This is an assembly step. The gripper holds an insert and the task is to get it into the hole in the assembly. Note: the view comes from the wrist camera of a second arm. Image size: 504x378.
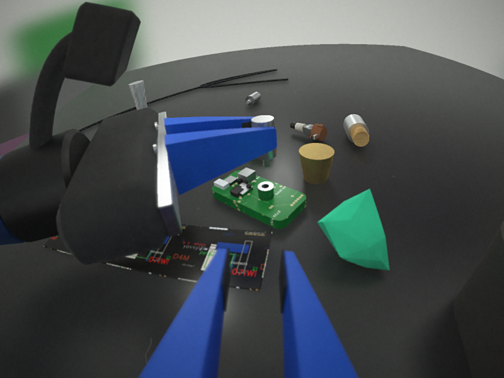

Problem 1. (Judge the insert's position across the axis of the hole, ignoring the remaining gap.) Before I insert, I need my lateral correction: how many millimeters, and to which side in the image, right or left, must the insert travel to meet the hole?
1.9 mm, left

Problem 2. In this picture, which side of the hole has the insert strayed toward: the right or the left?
It has strayed toward the right.

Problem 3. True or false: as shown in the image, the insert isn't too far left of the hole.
True

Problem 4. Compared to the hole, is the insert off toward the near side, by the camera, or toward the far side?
Toward the near side, 3.9 mm.

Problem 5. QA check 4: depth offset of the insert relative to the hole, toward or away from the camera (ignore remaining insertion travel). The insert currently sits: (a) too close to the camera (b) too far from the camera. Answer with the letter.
a

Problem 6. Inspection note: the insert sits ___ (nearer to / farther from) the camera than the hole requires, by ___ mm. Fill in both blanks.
Nearer to, 3.9 mm
